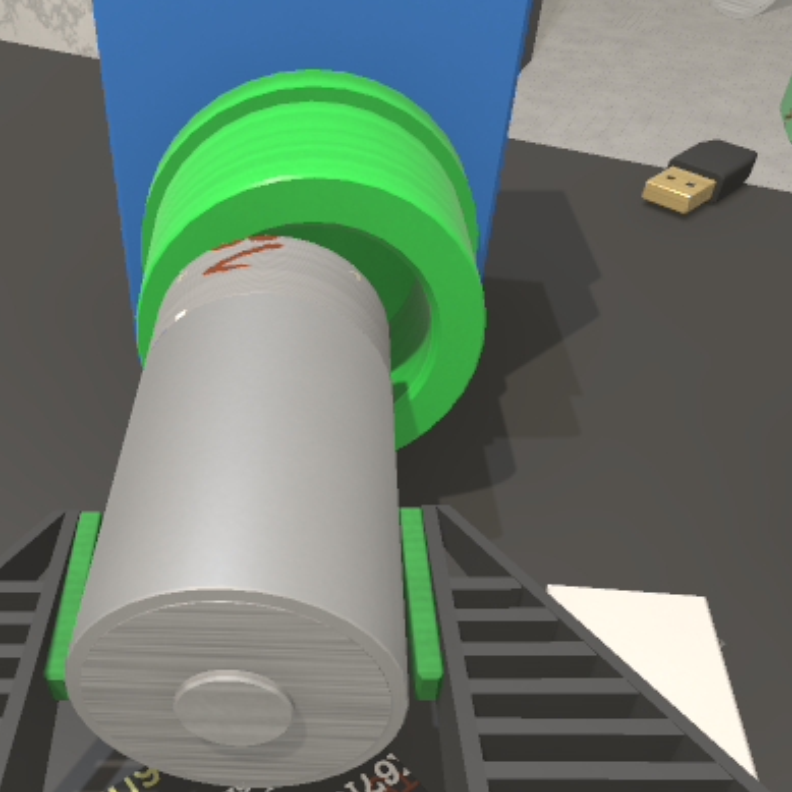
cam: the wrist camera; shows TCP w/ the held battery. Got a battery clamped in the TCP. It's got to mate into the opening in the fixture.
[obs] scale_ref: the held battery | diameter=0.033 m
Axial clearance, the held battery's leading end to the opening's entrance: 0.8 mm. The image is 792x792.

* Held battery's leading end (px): (271, 342)
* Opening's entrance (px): (308, 344)
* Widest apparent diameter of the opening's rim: 246 px
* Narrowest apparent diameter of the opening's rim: 206 px
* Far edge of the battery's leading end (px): (272, 432)
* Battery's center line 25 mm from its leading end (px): (260, 457)
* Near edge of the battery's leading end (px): (270, 234)
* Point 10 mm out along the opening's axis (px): (309, 386)
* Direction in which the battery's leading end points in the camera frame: [0.08, -0.71, 0.70]
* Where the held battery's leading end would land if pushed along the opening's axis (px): (272, 339)

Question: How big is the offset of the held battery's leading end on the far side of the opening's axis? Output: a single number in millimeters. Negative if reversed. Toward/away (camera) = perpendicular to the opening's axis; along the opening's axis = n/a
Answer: -0.8

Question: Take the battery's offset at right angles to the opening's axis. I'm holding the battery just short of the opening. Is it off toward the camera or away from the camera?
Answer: It's off toward the camera.

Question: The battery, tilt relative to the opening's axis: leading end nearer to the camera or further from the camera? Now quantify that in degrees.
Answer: 1° further

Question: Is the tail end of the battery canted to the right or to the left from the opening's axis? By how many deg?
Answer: 2° left
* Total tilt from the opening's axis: 2°
